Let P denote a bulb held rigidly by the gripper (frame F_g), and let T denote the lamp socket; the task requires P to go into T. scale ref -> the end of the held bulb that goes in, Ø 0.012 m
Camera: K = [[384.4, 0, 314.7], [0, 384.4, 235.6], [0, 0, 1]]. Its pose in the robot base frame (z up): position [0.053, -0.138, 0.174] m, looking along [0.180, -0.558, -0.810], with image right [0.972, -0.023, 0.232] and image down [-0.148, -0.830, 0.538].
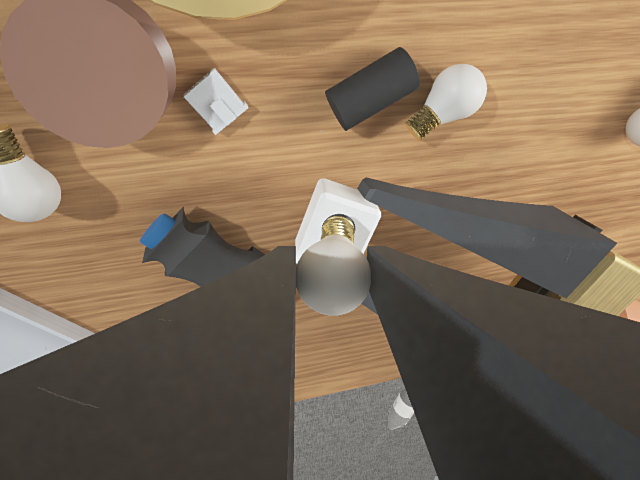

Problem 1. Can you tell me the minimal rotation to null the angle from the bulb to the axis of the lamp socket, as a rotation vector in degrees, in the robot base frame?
[-9, 9, -3]
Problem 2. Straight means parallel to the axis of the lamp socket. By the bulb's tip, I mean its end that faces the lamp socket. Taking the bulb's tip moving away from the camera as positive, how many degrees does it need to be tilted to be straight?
8°
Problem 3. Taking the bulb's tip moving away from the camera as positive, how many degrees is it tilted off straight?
-8°
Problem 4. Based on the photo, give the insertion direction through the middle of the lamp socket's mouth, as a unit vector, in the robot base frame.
[0.19, -0.14, -0.97]
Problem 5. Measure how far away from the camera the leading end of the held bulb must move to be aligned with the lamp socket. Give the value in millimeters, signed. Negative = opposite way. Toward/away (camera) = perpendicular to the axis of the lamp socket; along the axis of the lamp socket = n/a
2.1
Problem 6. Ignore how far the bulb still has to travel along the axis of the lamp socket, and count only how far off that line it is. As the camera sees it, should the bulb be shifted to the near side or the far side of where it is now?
the far side
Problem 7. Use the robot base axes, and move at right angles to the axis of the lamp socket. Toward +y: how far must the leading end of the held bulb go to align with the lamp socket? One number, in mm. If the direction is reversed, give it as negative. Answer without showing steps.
-2.0
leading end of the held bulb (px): [338, 228]
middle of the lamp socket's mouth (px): [338, 229]
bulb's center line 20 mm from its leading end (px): [334, 263]
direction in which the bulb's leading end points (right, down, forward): [0.11, -0.58, 0.80]
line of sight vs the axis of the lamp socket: 26°
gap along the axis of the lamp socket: 4.0 mm
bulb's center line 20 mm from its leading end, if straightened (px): [344, 255]
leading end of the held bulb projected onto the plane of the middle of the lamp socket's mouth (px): [337, 224]
